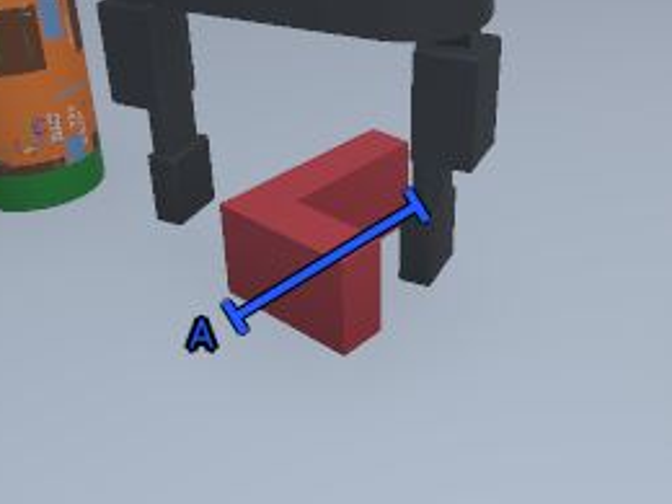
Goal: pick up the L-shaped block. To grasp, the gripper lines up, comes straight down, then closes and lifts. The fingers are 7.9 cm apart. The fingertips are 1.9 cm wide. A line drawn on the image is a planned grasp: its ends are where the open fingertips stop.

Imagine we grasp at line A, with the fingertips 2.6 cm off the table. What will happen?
It's held firmly, and lifts cleanly.
